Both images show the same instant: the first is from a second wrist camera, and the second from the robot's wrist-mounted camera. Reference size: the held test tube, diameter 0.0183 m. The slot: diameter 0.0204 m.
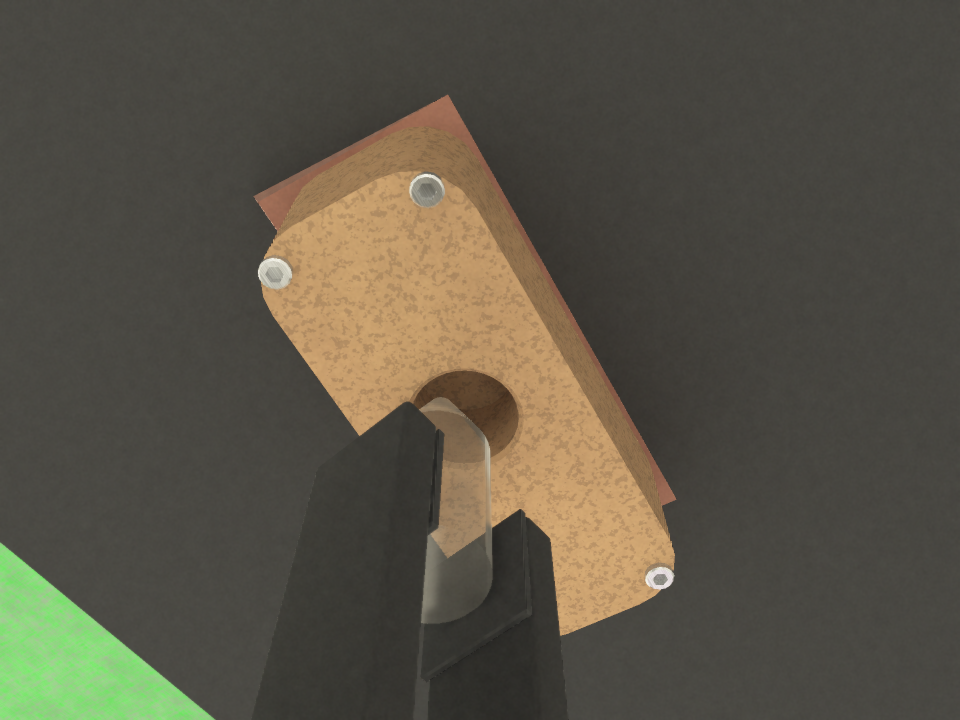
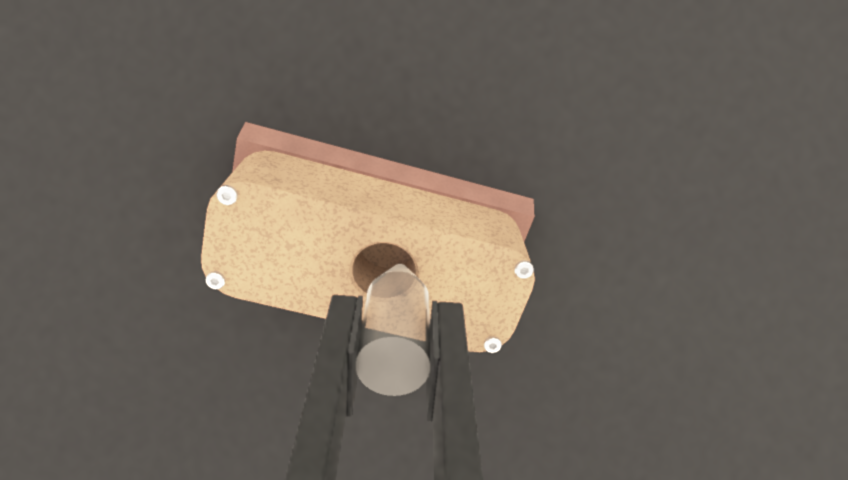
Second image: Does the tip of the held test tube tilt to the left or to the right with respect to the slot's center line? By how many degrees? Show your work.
Tip at x=399, y=270
30 mm back along its center line: x=395, y=325
If it were straight, that would be at x=396, y=325
The difference has a component of 0.3 px to the left
At about 3.68 px/mm, that's 0.3 / 3.68 = 0.1 mm
Its rear end leans asin(0.1 / 30) = 0° that way
=> 0 degrees
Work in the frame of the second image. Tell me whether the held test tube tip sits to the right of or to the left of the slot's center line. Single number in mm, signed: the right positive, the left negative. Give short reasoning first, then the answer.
Tip at x=399, y=270, slot at x=383, y=272
Gap along the axis ≈ 0.2 mm
Pushed straight in, it lands at x=400, y=269
Its miss has a component of 15.7 px to the right
Scale that way ≈ 3.14 px/mm
Offset = 15.7 / 3.14 = 5.0 mm
=> 5.0
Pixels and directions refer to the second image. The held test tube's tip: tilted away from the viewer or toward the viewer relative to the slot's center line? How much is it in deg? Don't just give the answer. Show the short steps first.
If it were straight, the held test tube would be seen about 30° from end-on
It's seen about 30° from end-on
Its rear end leans 30 - 30 = 0°
=> 0 degrees
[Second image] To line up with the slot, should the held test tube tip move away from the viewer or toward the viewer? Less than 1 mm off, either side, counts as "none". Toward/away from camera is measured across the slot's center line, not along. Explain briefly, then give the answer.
The second image: tip at x=399, y=270, slot at x=383, y=272
The first image: tip at x=441, y=407, slot at x=464, y=420
Let g be the gap along the axis, d the offset away from the second image's camera, and s the offset to the right in the second image
s ≈ 5.0 mm
In the second image it looks -1.4 mm out along the axis: 0.5 g + 0.86 d - 0.02 s = -1.4
In the first image it looks -2.3 mm out along the axis: 0.52 g - 0.56 d - 0.65 s = -2.3
Solving: g = 0.1 mm, d = -1.6 mm
=> Away
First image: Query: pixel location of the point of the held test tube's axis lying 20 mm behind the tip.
x=436, y=467
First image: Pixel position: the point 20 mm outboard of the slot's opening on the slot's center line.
x=462, y=481
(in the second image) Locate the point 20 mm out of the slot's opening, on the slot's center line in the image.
x=379, y=307
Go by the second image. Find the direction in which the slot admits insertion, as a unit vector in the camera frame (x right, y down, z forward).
[0.00, -0.46, 0.89]
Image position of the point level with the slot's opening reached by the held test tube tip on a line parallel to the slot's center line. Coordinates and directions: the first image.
x=441, y=407
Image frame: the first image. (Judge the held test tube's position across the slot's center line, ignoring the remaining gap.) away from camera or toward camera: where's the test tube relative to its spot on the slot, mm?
toward camera, 2.6 mm
